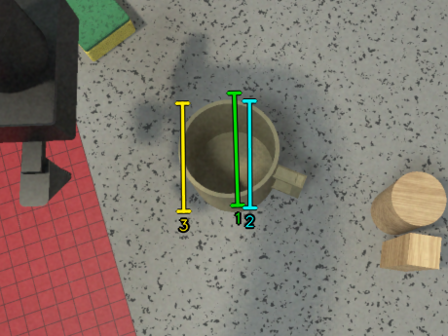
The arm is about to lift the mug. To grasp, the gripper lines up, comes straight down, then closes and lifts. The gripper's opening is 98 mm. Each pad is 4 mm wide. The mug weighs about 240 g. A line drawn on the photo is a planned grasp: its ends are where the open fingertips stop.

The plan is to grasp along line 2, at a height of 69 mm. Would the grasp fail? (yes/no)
no
